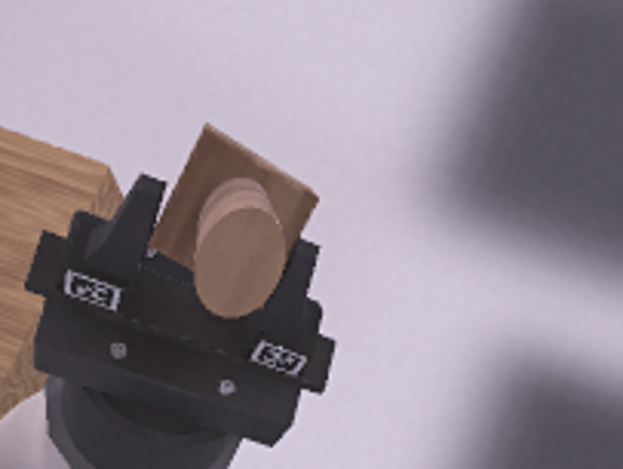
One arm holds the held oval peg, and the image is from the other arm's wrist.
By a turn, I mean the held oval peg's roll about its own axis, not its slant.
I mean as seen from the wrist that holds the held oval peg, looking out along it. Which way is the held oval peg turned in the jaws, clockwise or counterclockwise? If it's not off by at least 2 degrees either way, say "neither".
Counterclockwise

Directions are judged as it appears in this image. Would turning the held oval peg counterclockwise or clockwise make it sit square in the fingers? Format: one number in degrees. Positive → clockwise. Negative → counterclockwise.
-9
